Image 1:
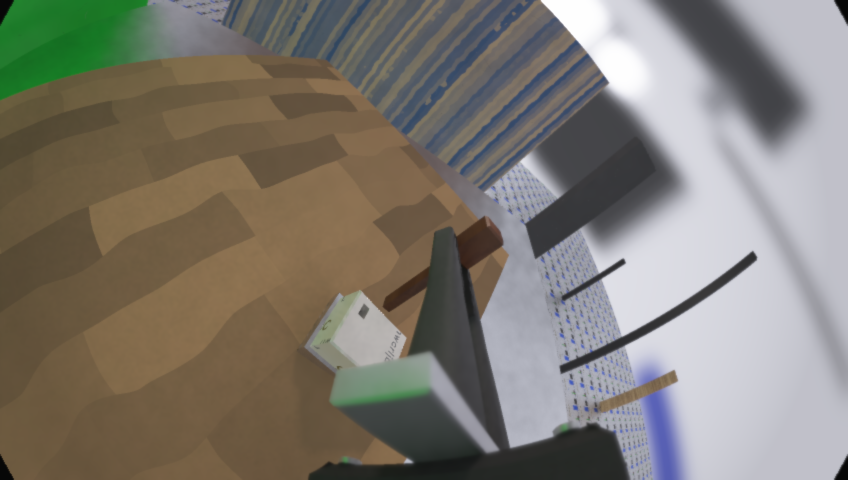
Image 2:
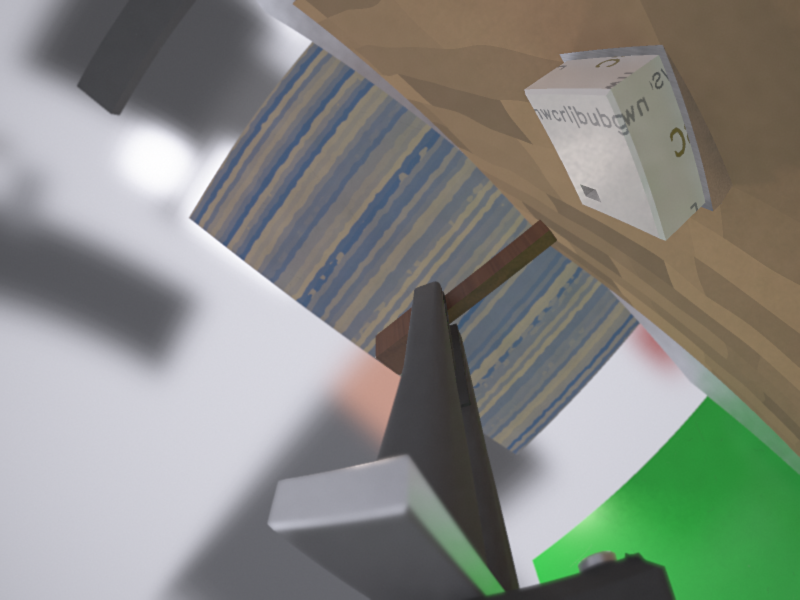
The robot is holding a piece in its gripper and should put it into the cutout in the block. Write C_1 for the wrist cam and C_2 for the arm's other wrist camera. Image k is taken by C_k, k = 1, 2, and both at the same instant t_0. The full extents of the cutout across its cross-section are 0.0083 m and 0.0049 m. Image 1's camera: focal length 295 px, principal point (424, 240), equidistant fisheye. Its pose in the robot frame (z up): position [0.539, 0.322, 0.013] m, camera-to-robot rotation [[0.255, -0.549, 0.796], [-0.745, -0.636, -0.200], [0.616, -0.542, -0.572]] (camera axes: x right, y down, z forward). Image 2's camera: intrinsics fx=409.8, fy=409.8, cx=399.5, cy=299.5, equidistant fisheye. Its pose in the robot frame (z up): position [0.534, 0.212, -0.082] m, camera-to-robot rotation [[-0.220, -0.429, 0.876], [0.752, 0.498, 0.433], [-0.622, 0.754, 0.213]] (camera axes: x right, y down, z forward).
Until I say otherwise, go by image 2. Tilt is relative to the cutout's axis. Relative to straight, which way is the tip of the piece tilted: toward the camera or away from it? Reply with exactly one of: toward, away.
toward
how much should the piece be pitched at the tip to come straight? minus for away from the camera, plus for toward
-13°
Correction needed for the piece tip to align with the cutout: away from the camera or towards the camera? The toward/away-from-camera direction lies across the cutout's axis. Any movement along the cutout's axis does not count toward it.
away
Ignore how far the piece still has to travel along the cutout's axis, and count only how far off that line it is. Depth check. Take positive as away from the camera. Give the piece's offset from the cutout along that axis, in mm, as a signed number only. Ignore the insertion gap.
-0.9
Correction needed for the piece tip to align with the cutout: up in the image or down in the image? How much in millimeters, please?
0.6 mm up
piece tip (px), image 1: (386, 304)
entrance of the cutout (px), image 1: (363, 311)
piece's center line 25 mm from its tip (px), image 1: (422, 280)
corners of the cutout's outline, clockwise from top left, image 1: (363, 303), (369, 308), (363, 319), (358, 313)
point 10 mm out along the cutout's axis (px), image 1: (376, 307)
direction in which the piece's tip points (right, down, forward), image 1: [-0.73, 0.56, 0.38]
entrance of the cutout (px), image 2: (590, 193)
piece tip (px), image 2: (548, 229)
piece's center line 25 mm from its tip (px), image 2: (484, 280)
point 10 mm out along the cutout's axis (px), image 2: (568, 211)
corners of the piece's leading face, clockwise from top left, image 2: (540, 219), (550, 229), (557, 240), (547, 229)
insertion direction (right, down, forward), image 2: [0.78, -0.61, -0.10]
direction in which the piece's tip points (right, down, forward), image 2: [0.73, -0.60, -0.33]
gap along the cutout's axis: 18.8 mm
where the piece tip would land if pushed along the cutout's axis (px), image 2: (592, 193)
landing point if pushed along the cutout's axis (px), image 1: (363, 312)
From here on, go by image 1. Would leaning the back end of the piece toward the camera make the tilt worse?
No
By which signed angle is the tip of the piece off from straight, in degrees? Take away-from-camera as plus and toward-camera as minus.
-5°
